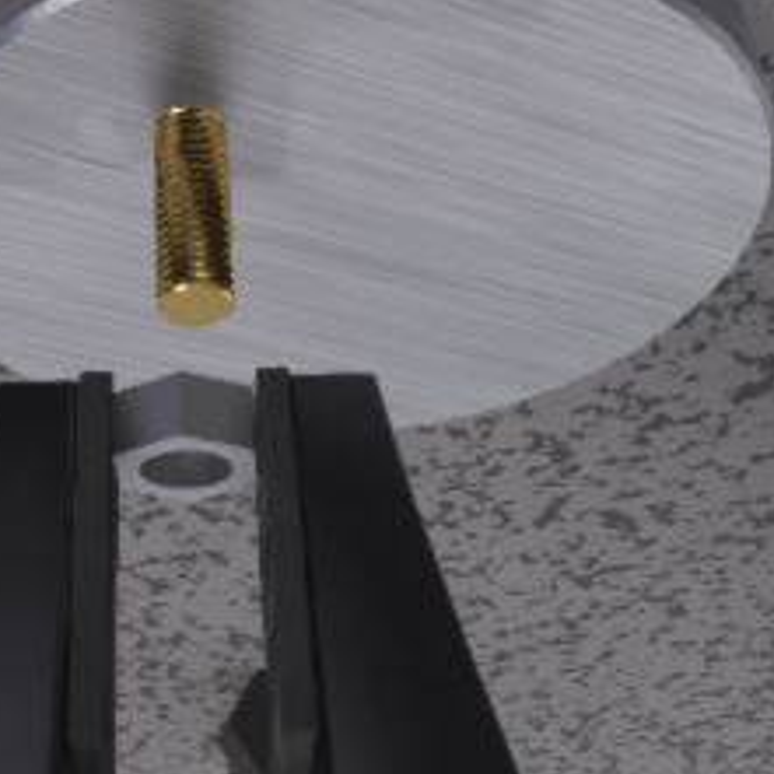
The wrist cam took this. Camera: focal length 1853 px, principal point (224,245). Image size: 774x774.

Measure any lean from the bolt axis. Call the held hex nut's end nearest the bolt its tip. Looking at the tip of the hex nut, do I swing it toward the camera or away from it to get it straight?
Away
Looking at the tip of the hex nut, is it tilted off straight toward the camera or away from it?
Toward
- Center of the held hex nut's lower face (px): (185,403)
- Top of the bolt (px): (196,307)
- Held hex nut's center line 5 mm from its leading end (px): (186,468)
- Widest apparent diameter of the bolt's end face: 79 px
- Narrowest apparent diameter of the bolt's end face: 42 px
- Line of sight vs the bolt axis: 58.0 degrees
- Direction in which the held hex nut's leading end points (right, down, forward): [-0.02, -0.86, 0.52]
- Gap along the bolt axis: 8.0 mm
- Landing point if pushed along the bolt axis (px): (183,307)
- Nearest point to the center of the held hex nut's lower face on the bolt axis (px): (198,404)
